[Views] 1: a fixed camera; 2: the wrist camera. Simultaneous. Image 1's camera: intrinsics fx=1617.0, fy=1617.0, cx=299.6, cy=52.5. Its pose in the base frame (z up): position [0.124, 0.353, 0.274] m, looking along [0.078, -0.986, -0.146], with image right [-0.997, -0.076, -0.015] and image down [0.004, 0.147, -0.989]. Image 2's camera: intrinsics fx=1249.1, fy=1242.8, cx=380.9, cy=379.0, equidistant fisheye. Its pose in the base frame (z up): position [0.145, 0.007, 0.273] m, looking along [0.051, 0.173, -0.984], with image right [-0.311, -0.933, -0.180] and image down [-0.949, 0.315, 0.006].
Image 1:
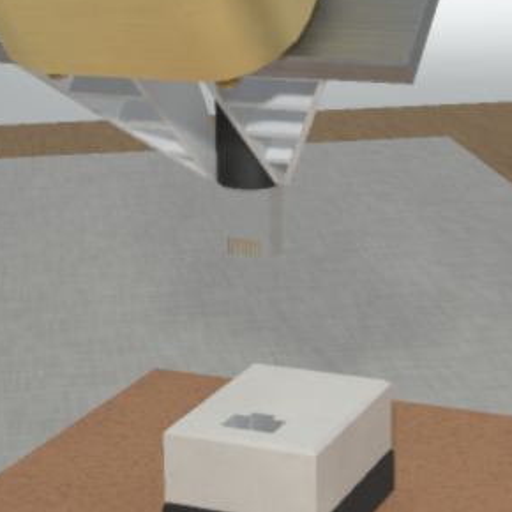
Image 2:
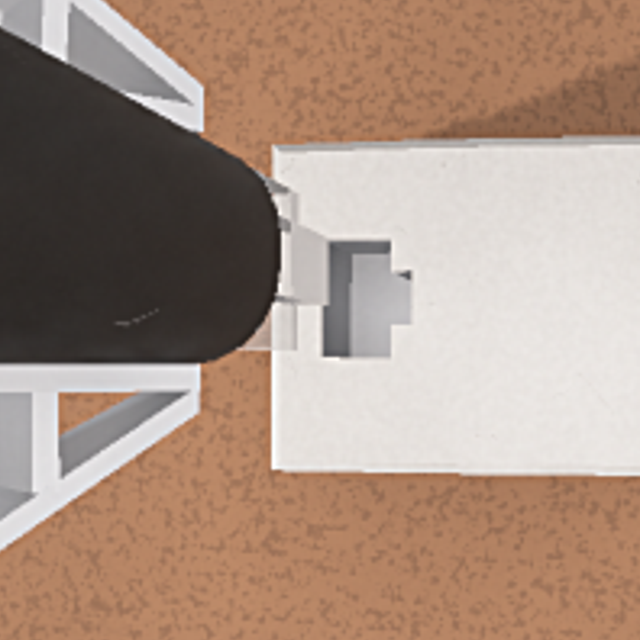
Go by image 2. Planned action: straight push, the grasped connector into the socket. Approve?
Yes. It's lined up and straight, so slide it straight in.
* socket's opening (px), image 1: (253, 423)
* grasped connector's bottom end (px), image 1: (250, 253)
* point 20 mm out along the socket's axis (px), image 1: (251, 332)
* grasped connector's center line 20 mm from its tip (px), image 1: (249, 159)
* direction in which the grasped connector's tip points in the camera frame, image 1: [0.01, 0.99, 0.15]
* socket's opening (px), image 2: (355, 298)
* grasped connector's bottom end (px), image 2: (255, 272)
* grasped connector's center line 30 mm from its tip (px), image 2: (92, 229)
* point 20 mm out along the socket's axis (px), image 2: (309, 285)
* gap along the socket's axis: 37 mm
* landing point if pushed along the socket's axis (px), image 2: (355, 300)
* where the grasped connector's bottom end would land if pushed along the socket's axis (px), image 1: (254, 423)

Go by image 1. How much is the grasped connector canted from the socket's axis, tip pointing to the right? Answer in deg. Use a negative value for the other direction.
0

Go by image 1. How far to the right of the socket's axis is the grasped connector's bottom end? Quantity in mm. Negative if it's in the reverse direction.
0
